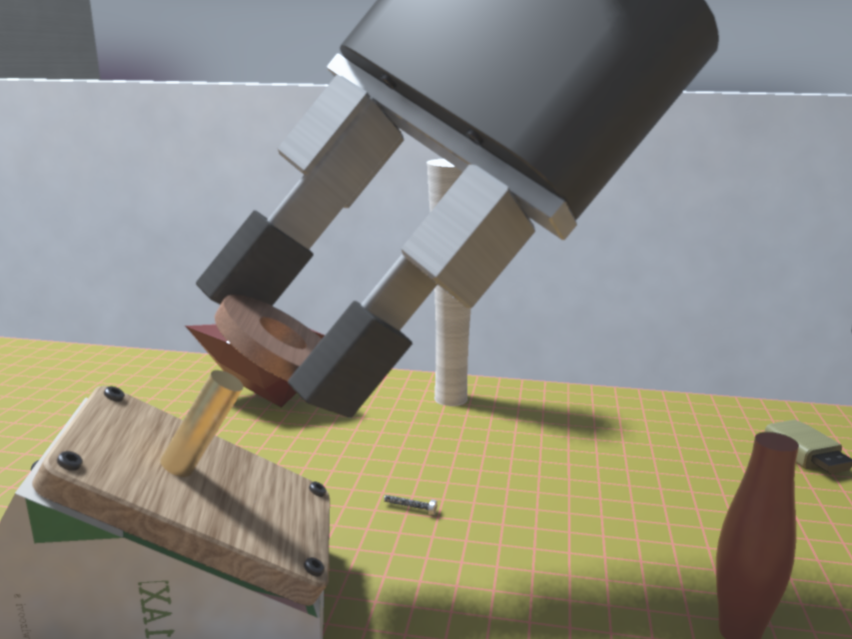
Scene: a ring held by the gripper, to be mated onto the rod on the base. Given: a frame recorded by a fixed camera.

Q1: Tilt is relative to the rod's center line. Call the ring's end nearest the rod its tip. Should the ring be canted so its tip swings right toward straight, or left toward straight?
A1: Right
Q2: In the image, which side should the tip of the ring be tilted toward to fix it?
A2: Right
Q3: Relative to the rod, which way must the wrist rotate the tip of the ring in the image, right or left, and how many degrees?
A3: Right, 2 degrees
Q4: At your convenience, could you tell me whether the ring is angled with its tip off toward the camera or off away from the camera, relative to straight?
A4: Toward
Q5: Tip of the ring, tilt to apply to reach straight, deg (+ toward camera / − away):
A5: -2°
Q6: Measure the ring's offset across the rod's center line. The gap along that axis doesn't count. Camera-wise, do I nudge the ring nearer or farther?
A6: nearer
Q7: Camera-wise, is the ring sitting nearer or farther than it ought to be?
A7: farther
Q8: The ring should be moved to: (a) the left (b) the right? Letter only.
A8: a
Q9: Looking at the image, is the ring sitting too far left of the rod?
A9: No
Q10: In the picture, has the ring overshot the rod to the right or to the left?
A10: It has overshot to the right.
